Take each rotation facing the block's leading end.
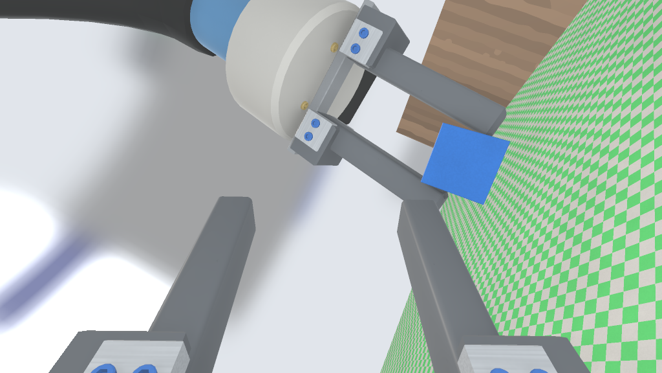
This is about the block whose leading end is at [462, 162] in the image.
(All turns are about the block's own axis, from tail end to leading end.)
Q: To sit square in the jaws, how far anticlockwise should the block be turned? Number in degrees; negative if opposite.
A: -14

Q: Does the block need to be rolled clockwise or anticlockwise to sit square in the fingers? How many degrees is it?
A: 14° clockwise
